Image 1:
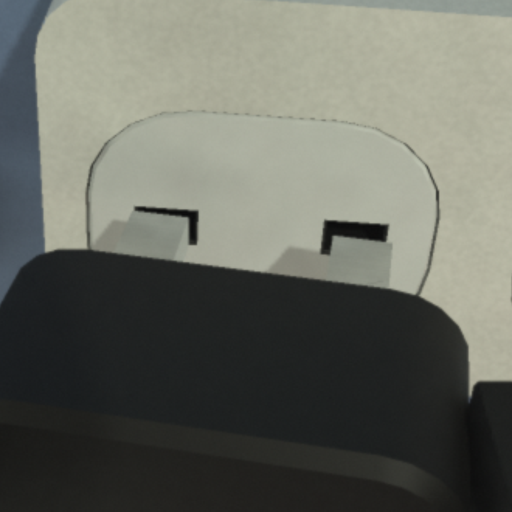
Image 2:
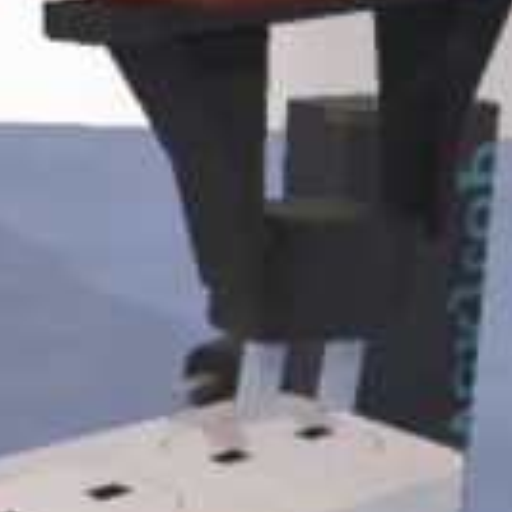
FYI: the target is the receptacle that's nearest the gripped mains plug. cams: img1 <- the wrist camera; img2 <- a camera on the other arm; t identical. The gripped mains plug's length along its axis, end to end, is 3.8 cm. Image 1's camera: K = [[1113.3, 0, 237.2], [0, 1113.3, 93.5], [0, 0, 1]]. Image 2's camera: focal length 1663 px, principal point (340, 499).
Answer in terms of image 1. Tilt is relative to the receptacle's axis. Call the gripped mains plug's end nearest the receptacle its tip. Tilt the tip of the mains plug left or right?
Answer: Left
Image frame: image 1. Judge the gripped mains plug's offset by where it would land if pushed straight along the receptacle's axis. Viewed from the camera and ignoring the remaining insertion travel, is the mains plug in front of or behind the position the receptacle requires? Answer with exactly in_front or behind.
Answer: in_front
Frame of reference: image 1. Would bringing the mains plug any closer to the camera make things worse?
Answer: Yes
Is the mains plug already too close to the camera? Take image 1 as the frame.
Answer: Yes
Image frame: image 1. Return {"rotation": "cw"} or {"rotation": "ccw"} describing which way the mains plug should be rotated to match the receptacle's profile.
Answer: {"rotation": "cw"}
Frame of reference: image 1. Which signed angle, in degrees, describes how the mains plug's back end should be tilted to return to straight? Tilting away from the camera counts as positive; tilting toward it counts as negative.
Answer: +3°
